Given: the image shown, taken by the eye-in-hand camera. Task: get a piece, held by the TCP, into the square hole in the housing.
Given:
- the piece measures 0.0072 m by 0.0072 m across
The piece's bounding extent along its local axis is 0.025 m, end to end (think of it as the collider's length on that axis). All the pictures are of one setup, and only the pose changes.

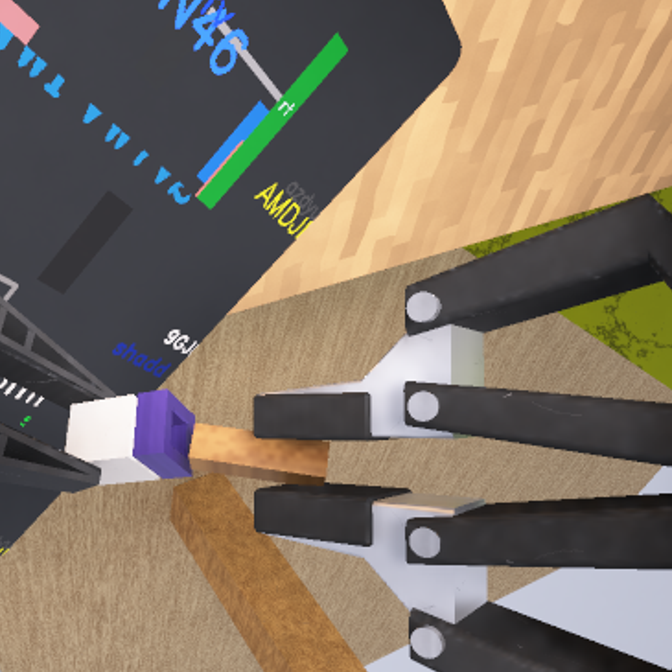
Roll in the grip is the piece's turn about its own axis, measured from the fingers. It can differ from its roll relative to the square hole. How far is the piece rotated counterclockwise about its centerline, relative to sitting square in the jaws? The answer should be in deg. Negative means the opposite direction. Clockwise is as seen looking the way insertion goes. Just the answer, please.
-24

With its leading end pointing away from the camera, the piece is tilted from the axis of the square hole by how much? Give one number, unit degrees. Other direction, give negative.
-15

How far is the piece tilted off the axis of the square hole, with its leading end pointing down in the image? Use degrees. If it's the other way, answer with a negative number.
-15

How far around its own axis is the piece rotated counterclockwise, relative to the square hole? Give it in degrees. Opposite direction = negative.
0

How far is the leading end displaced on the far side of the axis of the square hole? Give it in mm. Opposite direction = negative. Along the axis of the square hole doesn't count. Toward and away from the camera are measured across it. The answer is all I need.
-2.0
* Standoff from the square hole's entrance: 3.2 mm

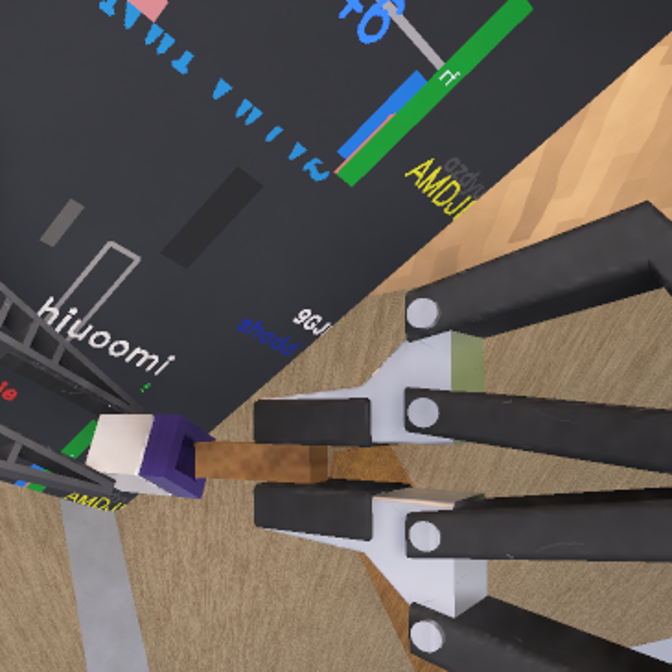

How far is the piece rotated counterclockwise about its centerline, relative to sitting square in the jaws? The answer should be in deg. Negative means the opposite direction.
0

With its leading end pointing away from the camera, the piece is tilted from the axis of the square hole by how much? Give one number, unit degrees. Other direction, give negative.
0

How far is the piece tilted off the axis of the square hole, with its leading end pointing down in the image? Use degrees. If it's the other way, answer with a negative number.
+1

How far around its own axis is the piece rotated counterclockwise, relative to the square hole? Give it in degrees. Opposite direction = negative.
+24

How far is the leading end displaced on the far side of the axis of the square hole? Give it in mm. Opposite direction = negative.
+2.2
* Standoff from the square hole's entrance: 2.0 mm
